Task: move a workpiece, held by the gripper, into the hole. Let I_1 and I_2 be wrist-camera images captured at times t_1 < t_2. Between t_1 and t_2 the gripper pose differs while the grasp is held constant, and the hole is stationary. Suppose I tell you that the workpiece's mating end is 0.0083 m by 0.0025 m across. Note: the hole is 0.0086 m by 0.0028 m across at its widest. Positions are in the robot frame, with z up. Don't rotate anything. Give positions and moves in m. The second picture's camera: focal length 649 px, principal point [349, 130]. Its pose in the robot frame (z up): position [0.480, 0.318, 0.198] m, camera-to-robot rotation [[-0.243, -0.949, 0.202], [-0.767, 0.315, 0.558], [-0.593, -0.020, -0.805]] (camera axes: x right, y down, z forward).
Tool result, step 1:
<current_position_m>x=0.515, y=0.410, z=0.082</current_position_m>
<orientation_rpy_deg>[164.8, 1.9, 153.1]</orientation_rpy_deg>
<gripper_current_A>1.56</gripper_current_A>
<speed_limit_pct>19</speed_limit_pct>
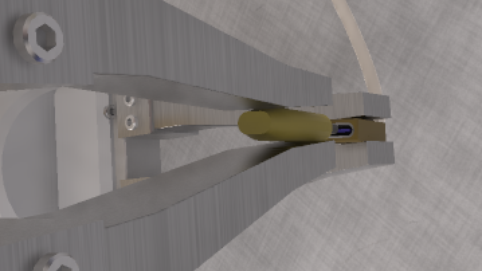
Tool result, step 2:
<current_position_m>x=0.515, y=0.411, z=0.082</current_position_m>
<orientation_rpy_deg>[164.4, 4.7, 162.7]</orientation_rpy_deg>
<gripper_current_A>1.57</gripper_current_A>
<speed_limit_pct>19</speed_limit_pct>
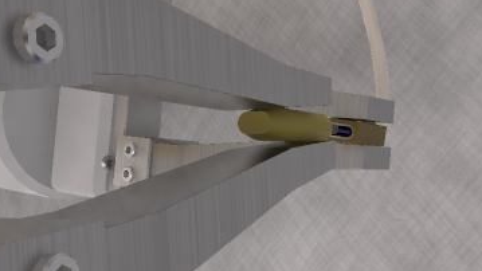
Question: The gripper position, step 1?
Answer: x=0.515, y=0.410, z=0.082
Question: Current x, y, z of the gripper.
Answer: x=0.515, y=0.411, z=0.082
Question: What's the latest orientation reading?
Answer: [164.4, 4.7, 162.7]
